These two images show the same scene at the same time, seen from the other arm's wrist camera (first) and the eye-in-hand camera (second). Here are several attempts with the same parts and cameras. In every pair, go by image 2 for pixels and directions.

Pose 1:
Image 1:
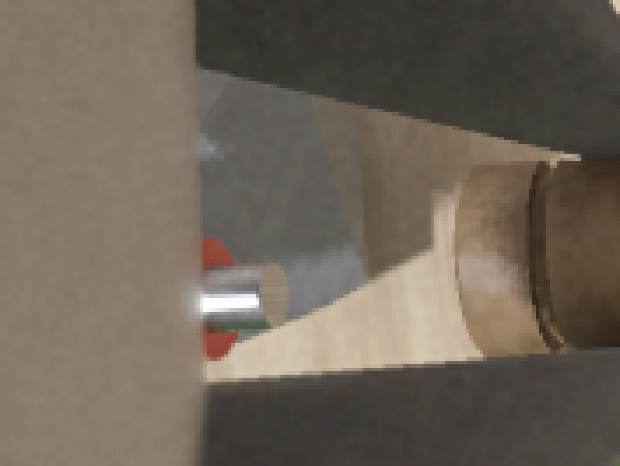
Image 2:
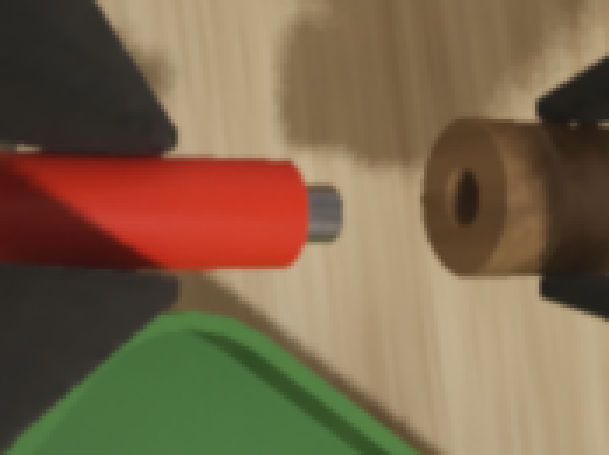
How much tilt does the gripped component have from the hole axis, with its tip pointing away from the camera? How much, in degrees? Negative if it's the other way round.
-1
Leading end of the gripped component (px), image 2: (330, 214)
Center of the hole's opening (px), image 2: (462, 197)

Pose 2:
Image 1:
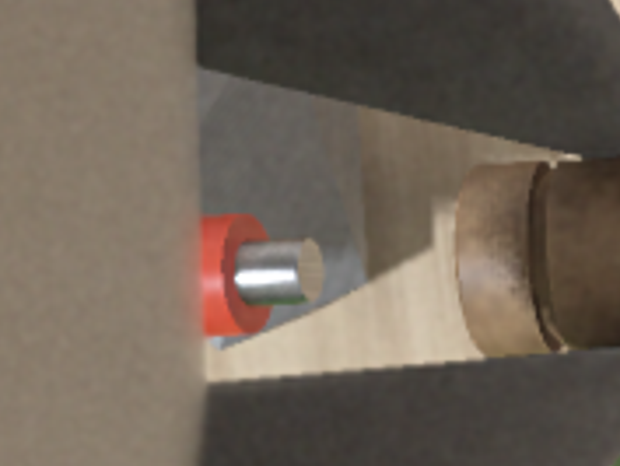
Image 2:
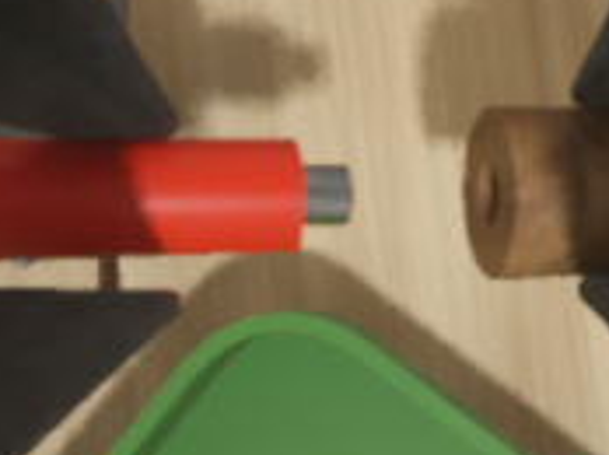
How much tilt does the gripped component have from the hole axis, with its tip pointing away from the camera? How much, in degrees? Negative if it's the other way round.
0
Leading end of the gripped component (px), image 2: (346, 194)
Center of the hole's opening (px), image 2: (487, 193)

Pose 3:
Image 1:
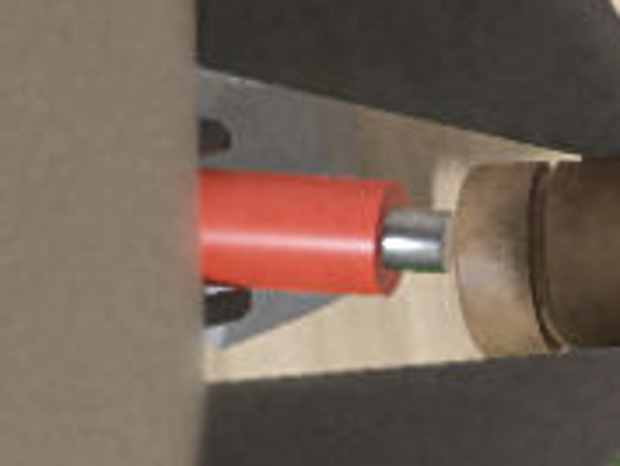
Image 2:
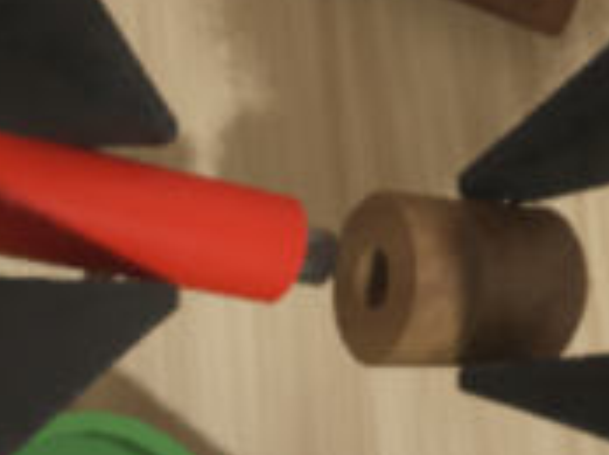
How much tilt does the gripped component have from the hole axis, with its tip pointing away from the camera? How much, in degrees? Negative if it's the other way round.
1
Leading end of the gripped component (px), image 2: (323, 259)
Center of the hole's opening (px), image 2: (372, 278)

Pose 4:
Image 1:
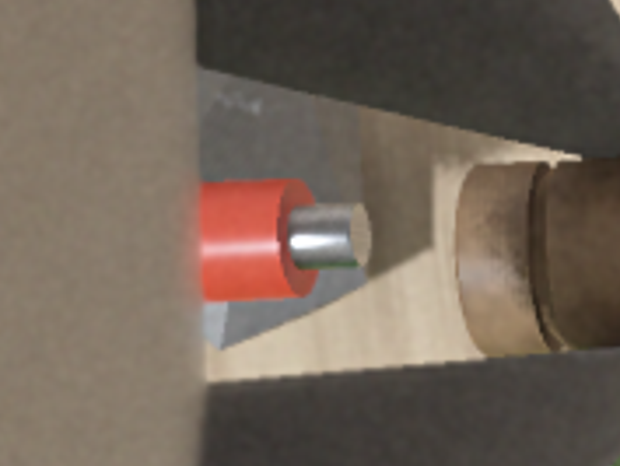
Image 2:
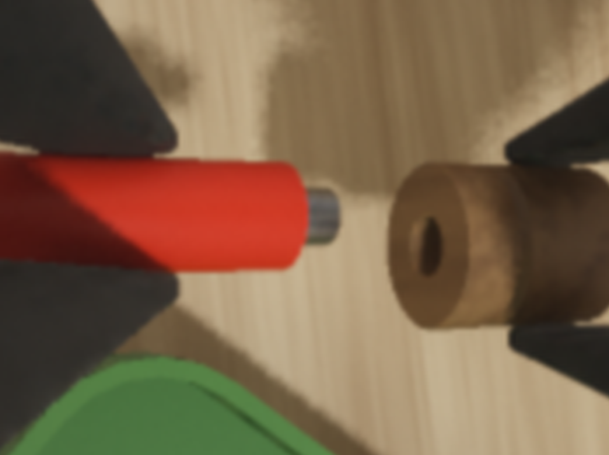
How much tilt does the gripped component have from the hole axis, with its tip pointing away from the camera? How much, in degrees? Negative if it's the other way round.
2
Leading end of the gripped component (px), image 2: (327, 216)
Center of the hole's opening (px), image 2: (426, 246)
